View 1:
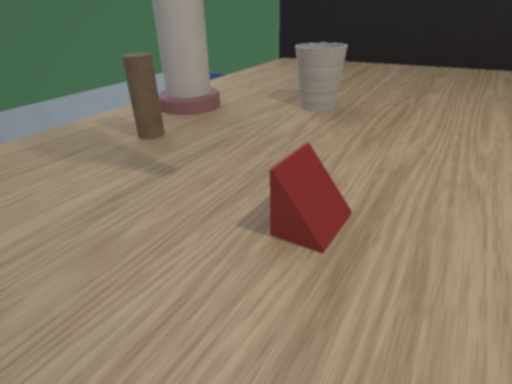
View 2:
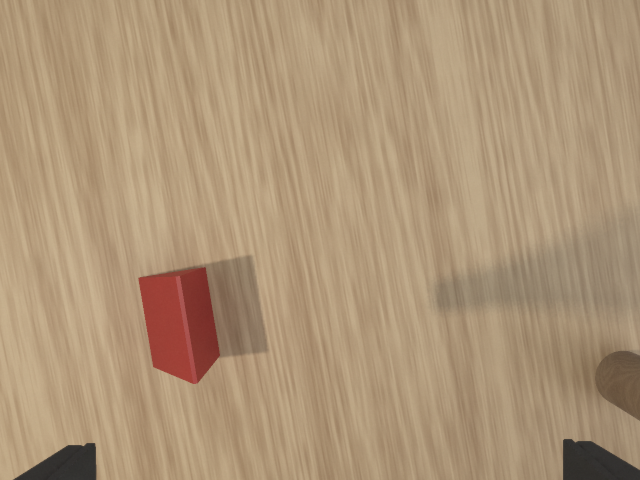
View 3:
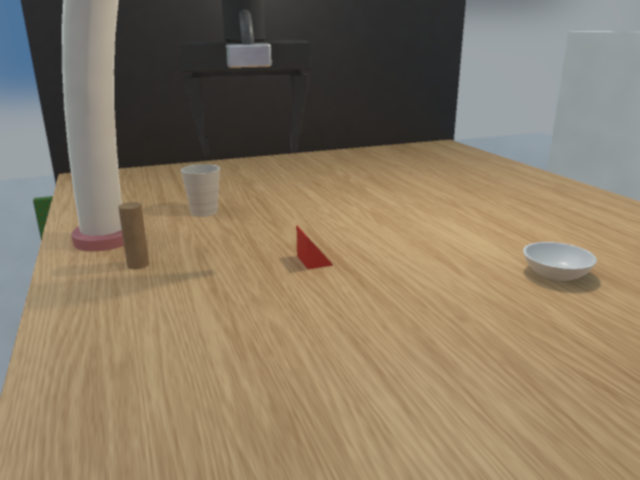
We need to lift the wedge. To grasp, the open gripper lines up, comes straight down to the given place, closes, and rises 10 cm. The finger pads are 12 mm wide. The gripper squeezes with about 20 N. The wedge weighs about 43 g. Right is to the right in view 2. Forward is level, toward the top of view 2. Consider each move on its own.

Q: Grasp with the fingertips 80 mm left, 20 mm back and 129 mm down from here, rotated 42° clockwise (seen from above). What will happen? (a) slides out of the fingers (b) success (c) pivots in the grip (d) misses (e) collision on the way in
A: a

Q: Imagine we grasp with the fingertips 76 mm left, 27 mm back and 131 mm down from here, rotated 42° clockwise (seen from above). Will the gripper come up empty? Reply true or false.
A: true
